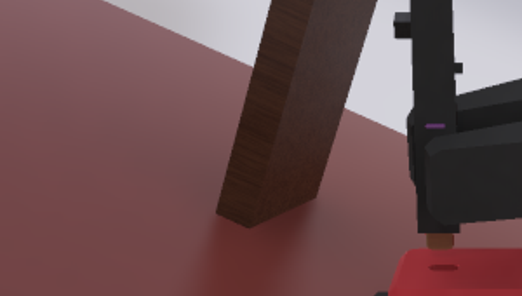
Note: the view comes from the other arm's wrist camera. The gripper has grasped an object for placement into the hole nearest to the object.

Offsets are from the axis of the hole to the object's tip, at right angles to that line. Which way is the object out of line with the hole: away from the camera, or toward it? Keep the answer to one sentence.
It is out of line away from the camera.
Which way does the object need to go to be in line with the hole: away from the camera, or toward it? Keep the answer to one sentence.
It needs to go toward the camera.
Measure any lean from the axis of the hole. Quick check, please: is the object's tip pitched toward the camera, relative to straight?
No
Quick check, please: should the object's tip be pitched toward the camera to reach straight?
Yes
